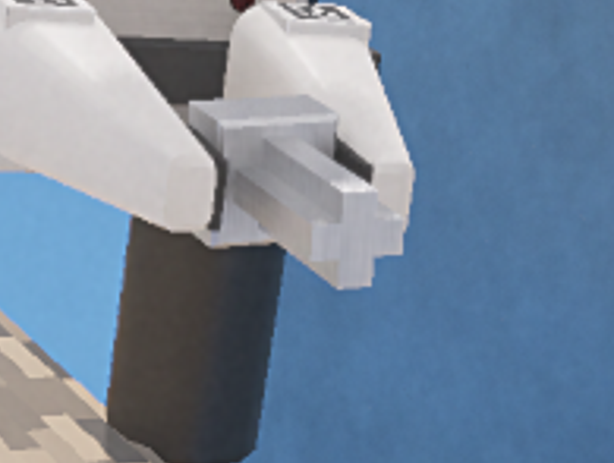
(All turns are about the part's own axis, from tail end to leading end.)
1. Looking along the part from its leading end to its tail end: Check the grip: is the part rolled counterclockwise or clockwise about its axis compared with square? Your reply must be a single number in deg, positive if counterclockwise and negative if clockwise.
4.1
